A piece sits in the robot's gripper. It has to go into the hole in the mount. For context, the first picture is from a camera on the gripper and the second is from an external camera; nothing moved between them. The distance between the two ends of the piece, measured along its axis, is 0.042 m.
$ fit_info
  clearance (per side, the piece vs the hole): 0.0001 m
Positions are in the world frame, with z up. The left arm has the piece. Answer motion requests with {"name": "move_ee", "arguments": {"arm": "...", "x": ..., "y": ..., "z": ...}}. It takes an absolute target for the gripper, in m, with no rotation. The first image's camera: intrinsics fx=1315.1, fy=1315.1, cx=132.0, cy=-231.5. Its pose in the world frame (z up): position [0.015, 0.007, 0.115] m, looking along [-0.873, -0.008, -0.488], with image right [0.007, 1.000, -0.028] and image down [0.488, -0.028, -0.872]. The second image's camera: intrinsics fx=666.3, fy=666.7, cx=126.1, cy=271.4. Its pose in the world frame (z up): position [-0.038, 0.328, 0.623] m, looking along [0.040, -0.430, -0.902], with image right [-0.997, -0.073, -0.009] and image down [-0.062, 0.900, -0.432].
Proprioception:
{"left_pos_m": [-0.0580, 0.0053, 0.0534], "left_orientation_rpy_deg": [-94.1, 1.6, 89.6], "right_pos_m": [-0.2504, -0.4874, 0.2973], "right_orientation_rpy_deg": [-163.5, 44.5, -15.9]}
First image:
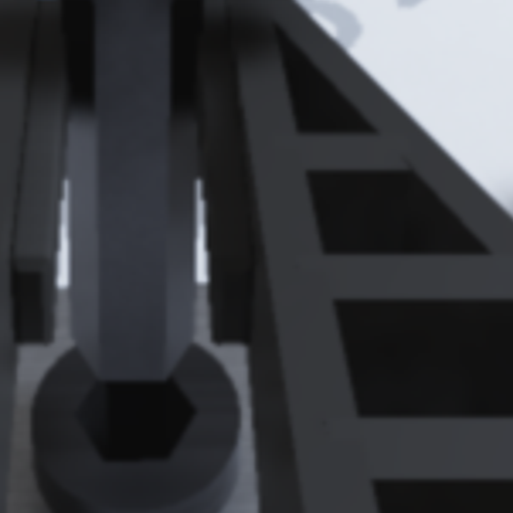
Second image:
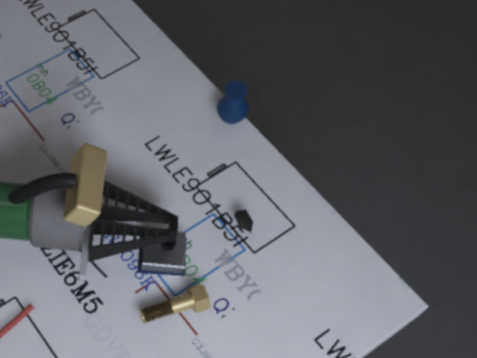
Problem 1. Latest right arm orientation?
[-163.5, 44.5, -15.9]
